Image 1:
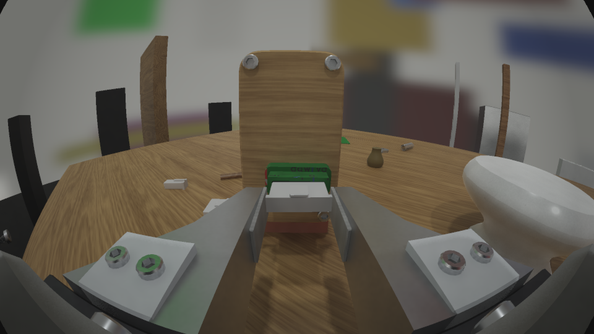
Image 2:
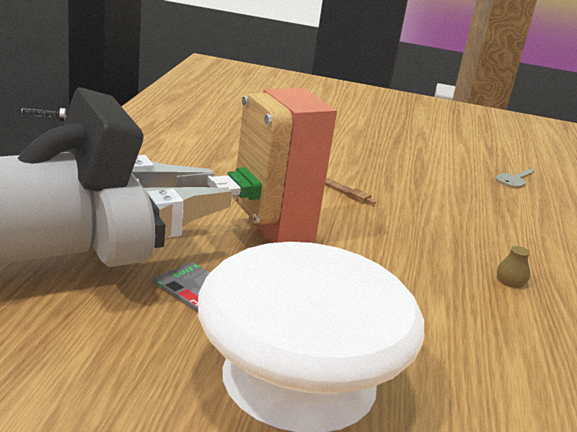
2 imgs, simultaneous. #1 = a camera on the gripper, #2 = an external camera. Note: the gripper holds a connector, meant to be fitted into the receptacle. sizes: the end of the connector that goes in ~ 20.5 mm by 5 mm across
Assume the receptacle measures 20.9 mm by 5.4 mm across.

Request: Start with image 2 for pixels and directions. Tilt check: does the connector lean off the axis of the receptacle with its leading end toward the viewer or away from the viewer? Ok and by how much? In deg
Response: 0 deg
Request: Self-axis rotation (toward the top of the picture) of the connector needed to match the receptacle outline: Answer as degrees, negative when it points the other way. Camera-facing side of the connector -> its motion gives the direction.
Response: -1
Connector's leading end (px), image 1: [298, 187]
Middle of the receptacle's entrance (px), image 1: [298, 187]
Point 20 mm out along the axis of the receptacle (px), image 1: [299, 213]
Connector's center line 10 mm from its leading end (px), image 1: [298, 199]
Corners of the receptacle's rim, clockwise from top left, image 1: [271, 180], [325, 181], [324, 193], [272, 193]
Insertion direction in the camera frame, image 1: [0.00, -0.31, 0.95]
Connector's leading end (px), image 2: [234, 184]
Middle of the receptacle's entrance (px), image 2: [234, 184]
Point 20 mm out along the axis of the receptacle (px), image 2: [206, 187]
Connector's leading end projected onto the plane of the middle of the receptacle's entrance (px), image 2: [234, 184]
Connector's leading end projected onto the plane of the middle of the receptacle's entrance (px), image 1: [298, 187]
